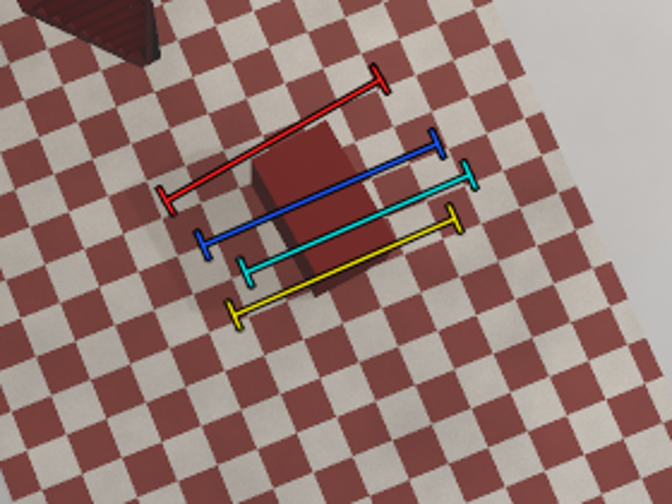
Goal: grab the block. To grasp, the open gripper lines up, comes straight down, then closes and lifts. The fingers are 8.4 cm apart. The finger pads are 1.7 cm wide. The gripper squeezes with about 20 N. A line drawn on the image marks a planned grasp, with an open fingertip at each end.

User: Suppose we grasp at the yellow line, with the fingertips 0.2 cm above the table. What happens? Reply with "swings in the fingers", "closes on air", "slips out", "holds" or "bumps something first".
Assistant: holds
